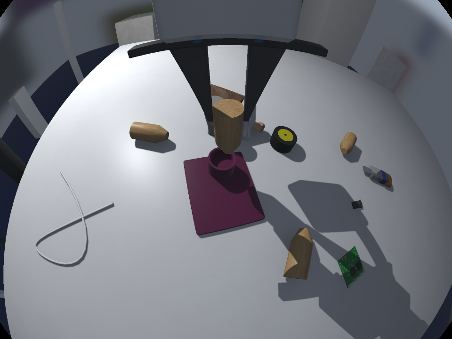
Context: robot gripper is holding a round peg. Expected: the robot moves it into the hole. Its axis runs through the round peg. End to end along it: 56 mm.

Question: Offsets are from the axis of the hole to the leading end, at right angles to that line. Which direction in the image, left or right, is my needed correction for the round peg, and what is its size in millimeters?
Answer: Left, 5.2 mm

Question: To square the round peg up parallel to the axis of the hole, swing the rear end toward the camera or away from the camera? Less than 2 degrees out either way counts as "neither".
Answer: neither

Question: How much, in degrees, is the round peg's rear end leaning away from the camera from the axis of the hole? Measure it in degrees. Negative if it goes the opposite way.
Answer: -0.8
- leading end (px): (228, 149)
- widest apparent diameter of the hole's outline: 23 px
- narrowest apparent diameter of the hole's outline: 19 px
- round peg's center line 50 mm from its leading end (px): (228, 113)
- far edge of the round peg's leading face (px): (228, 145)
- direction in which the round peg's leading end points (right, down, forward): [0.02, 0.52, 0.86]
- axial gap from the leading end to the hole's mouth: 16.1 mm
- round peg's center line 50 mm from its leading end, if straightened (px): (234, 113)
